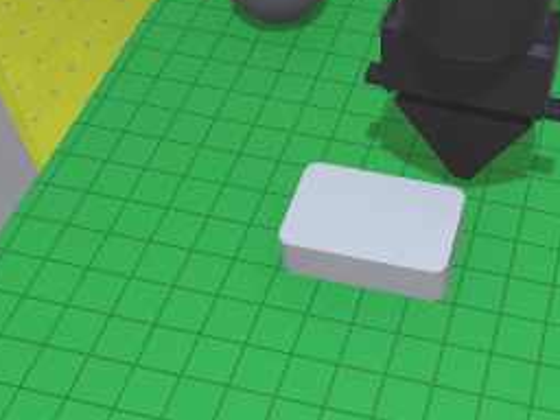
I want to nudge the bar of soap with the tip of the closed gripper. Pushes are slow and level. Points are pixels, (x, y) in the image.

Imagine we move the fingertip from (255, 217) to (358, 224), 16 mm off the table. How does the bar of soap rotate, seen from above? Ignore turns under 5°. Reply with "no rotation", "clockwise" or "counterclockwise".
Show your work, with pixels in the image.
In the image, it goes mostly right.
The center of mass is at (374, 230). Projected to the push's height, it's at (374, 224).
The push's line passes through the center of mass.
Pushing right, through the center of mass, slides it with almost no turn.
Answer: no rotation
